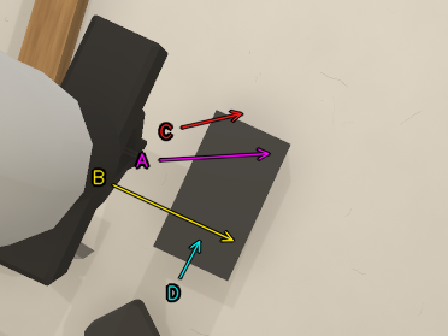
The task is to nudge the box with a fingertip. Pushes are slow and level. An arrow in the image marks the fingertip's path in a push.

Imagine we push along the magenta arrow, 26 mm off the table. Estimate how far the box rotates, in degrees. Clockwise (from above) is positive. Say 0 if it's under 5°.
42
